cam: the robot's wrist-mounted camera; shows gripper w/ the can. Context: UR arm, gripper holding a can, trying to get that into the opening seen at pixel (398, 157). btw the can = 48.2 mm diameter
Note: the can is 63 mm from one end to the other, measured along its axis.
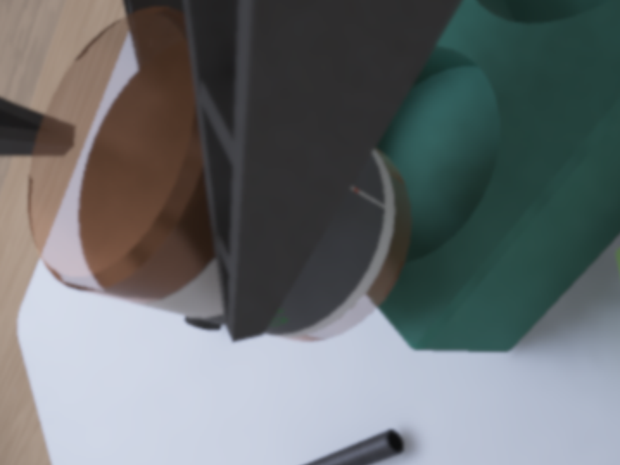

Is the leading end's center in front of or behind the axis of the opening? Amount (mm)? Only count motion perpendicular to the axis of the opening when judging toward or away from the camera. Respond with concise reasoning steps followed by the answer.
Leading end at (319, 241), opening at (398, 157)
Gap along the axis ≈ 12.9 mm
Pushed straight in, it lands at (356, 247)
Its miss has a component of 16.7 px away from the viewer
Scale that way ≈ 3.19 px/mm
Offset = 16.7 / 3.19 = 5.2 mm
So: Behind, 5.2 mm
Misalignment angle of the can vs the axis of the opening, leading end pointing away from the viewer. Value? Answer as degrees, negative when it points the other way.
8
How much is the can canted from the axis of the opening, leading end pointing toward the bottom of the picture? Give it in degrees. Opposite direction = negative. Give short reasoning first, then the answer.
Leading end at (319, 241)
50 mm back along its center line: (160, 171)
If it were straight, that would be at (129, 210)
The difference has a component of 46.9 px toward the top of the picture
At about 5.52 px/mm, that's 46.9 / 5.52 = 8.5 mm
Its rear end leans asin(8.5 / 50) = 10° that way, so its leading end points toward the bottom of the picture
So: 10
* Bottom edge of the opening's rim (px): (369, 261)
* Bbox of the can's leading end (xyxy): [247, 150, 407, 334]
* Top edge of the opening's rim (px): (429, 45)
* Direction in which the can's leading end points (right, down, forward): [0.68, 0.18, 0.71]
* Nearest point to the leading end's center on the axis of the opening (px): (360, 146)
